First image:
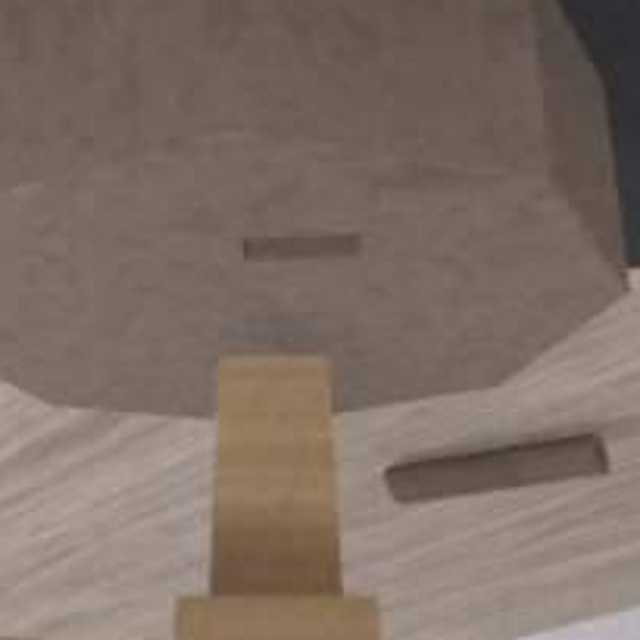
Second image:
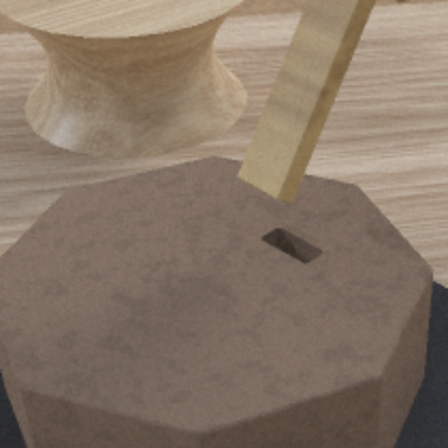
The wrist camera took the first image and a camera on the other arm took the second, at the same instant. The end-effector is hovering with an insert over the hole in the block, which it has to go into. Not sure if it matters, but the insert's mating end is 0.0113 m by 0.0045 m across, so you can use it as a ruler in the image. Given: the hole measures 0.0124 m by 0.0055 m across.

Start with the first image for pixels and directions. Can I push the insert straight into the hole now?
No. Swing the insert's back end 34° away from the viewer, pivoting on its tip. Turn it 4° anticlockwise, as seen from its back end. Shift the insert 3.4 mm to the right and 3.6 mm toward the viewer. Then slide it straight in.
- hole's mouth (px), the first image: (301, 247)
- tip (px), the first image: (273, 372)
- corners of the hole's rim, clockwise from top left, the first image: (240, 239), (361, 233), (361, 255), (244, 261)
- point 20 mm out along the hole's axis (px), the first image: (309, 429)
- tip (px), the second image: (264, 190)
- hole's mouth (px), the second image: (292, 245)
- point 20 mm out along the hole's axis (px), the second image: (290, 154)
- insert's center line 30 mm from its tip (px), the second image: (327, 34)
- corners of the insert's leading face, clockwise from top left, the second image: (235, 177), (251, 181), (292, 204), (277, 200)
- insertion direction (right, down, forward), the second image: [-0.02, 0.75, 0.66]
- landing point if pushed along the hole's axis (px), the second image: (266, 245)
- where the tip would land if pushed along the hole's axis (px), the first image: (269, 262)
